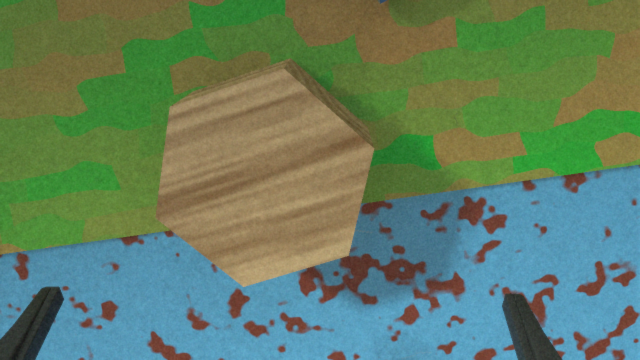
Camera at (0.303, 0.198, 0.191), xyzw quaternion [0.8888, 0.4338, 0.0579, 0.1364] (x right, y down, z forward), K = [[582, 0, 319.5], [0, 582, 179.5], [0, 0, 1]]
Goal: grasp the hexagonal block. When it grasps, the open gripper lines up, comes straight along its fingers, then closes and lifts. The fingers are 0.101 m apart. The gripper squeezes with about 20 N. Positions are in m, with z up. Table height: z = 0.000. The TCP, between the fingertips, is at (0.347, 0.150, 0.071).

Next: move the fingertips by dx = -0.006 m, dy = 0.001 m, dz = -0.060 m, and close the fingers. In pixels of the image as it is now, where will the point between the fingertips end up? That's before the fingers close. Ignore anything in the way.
(287, 192)

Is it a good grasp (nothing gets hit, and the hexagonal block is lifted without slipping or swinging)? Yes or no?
Yes
